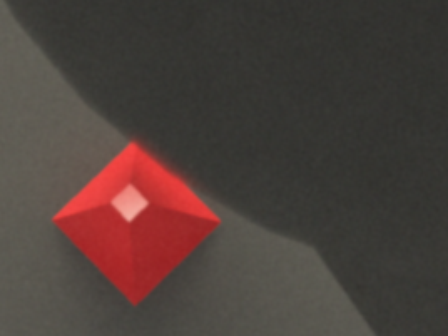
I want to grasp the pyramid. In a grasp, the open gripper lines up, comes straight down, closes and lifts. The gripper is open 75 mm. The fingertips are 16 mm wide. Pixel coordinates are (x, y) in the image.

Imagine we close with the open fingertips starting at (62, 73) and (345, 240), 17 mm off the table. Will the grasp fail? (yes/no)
yes
